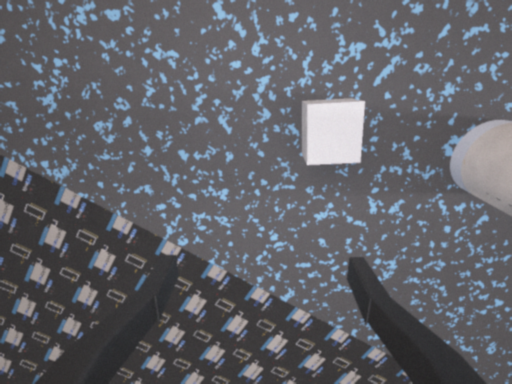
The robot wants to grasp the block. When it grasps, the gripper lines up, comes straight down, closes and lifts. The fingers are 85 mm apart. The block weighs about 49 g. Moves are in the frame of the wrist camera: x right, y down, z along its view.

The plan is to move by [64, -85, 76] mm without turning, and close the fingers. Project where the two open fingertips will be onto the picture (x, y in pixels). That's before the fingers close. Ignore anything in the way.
[288, 129] and [401, 129]

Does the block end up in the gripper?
Yes
